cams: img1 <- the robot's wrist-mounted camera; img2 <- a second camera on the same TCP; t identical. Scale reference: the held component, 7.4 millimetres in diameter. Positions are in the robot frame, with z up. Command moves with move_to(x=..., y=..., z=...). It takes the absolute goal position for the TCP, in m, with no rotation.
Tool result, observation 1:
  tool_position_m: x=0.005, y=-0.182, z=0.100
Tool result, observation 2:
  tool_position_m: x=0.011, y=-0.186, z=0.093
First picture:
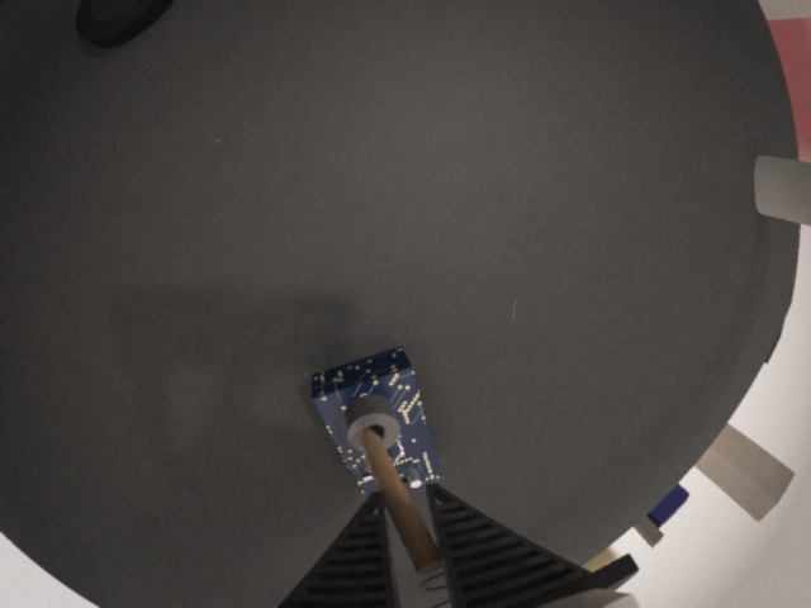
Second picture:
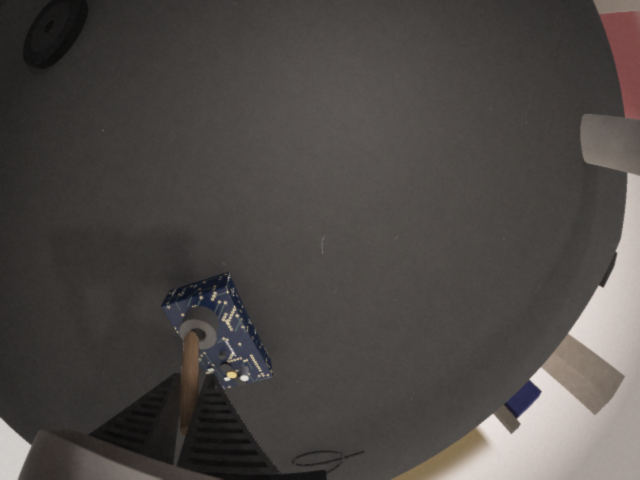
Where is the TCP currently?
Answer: x=0.011, y=-0.186, z=0.093

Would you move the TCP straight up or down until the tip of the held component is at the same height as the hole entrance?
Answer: move_to(x=0.011, y=-0.186, z=0.093)

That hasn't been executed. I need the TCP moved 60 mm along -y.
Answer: move_to(x=0.011, y=-0.246, z=0.093)
